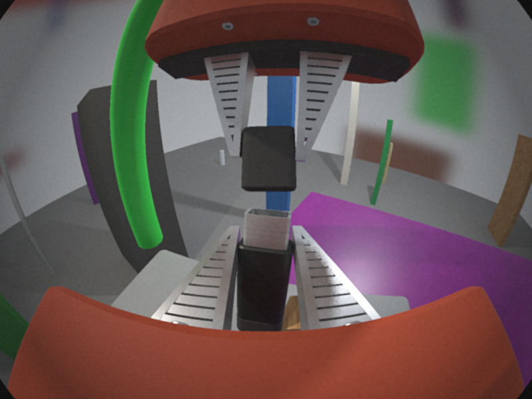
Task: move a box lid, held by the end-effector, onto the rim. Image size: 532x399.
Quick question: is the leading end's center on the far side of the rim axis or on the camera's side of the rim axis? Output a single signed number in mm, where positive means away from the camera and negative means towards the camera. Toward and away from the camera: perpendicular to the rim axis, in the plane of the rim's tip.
4.6

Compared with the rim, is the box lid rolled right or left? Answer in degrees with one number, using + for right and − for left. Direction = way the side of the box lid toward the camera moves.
5

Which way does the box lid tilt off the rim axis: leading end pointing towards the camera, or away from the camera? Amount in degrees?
16° towards

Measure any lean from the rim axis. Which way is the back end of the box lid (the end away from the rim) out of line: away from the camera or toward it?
Away from the camera

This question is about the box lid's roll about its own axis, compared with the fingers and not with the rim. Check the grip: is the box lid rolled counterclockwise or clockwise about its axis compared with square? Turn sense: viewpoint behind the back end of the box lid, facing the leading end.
counterclockwise

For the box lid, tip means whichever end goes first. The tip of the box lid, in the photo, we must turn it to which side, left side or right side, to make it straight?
left

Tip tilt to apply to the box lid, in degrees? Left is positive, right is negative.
+4°

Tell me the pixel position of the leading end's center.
(269, 189)

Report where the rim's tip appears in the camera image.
(268, 212)

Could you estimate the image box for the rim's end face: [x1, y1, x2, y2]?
[243, 207, 291, 218]

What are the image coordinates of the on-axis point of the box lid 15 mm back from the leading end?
(269, 155)

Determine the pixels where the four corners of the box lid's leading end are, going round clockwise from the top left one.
(239, 186), (297, 186), (294, 191), (246, 191)

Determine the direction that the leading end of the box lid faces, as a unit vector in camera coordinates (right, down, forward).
[-0.01, 1.00, -0.09]

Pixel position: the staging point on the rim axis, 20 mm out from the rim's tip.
(272, 162)

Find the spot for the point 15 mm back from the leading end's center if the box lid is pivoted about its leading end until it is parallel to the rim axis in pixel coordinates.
(271, 153)
